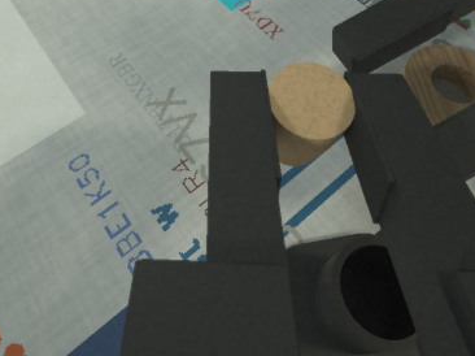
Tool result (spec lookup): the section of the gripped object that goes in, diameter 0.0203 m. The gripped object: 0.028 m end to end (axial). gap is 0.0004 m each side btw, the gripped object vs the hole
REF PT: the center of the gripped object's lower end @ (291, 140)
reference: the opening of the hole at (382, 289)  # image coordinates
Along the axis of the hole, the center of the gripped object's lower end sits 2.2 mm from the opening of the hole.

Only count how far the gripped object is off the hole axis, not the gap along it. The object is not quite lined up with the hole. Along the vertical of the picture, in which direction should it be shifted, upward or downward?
Downward
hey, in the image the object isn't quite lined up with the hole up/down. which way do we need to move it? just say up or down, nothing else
down
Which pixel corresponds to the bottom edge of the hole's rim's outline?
(394, 340)
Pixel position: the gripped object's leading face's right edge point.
(317, 140)
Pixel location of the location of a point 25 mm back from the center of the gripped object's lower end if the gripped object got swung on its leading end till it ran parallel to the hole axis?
(306, 99)
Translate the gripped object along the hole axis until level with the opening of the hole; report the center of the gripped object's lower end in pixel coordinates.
(290, 143)
